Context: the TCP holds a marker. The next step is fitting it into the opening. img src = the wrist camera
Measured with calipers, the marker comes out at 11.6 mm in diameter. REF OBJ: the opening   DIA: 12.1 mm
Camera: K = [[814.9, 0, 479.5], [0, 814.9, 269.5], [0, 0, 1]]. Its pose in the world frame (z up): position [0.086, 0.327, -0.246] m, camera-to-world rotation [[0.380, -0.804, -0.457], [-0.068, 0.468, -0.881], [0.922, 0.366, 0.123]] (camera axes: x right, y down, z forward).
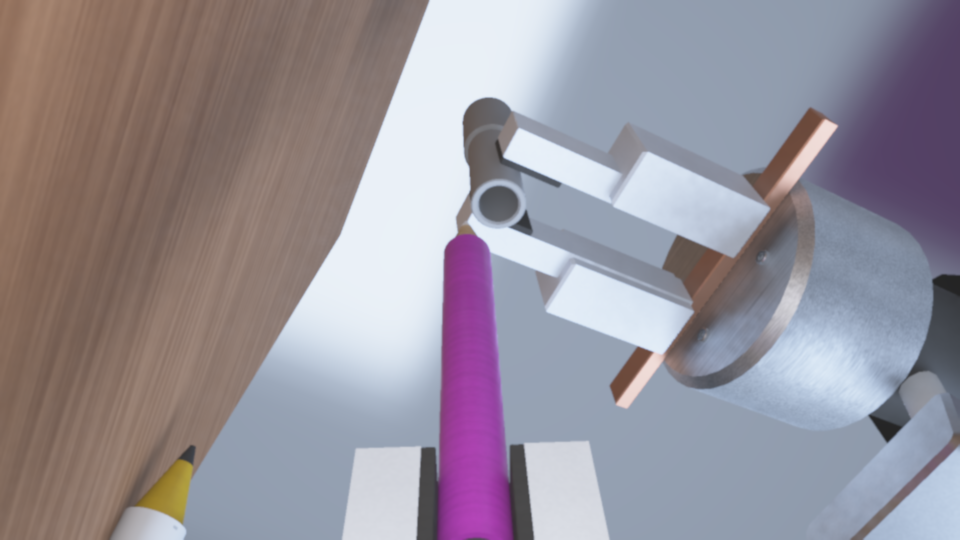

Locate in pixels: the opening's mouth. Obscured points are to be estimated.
(498, 204)
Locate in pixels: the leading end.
(466, 222)
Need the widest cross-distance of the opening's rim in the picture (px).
40 px
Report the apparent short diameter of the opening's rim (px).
36 px
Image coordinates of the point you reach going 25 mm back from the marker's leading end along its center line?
(467, 270)
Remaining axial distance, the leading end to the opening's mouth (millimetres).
28.0 mm
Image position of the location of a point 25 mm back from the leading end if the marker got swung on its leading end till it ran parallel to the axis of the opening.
(468, 270)
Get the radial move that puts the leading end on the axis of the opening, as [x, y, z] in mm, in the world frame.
[-3.9, -1.4, 12.6]
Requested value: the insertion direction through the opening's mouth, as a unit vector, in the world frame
[0.00, -0.99, -0.11]
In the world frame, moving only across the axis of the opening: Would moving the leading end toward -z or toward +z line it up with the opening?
+z
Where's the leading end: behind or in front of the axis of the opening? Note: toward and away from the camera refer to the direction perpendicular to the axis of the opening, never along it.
In front
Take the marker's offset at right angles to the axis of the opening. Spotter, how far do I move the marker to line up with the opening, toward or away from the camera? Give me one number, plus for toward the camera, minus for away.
-9.2 mm
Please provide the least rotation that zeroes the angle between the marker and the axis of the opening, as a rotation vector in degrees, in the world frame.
[0, 0, 0]
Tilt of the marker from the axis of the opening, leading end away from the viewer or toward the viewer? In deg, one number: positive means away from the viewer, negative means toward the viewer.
0
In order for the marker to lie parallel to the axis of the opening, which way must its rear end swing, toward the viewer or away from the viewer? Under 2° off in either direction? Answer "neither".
neither
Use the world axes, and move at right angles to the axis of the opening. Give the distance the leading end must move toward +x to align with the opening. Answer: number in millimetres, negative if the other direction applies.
-3.9
